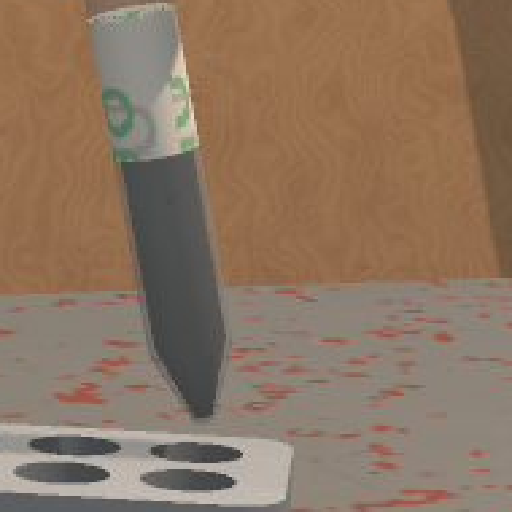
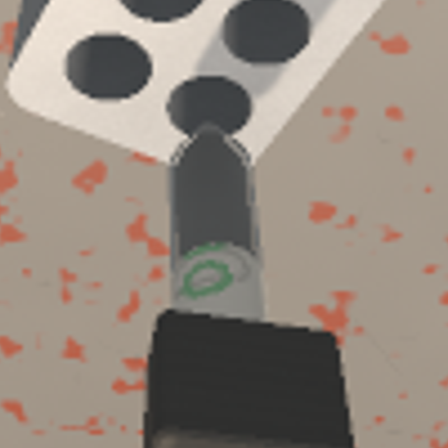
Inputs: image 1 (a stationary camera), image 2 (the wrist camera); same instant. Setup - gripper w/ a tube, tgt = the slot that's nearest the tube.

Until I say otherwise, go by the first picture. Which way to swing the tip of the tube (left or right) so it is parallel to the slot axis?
Left

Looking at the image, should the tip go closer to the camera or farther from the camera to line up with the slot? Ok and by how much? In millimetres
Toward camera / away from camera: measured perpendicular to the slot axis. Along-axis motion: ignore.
0.2 mm closer

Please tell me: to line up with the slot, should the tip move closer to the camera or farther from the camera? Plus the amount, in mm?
0.2 mm closer

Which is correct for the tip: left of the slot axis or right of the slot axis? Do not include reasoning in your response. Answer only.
Right

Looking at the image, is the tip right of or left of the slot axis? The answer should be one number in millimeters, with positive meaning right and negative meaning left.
0.9

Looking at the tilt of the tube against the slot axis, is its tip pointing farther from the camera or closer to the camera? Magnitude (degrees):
3.7° farther

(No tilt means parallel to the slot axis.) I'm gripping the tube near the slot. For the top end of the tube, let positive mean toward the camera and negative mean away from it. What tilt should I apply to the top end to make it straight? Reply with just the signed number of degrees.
-3.7

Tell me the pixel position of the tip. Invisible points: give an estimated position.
(204, 421)

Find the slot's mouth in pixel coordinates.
(196, 452)

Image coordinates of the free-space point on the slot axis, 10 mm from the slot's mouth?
(199, 381)

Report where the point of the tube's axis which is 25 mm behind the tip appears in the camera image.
(173, 246)

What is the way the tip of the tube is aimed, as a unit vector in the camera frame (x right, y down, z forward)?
[0.17, 0.97, 0.14]

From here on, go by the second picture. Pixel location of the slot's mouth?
(209, 108)

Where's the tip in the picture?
(208, 132)

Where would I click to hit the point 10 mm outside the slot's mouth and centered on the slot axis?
(209, 152)

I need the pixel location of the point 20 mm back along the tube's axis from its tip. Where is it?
(212, 203)

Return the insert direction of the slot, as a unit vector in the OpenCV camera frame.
[-0.03, -0.84, 0.55]

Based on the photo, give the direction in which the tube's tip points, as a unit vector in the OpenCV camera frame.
[-0.07, -0.70, 0.71]

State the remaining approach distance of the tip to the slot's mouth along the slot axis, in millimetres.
4.4 mm

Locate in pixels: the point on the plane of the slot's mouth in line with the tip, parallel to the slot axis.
(208, 112)

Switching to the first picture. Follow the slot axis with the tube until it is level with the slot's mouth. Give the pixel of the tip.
(202, 452)

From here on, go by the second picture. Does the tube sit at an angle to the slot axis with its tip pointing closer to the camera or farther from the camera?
Farther

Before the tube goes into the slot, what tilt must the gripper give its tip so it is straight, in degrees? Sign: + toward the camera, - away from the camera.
+12.6°
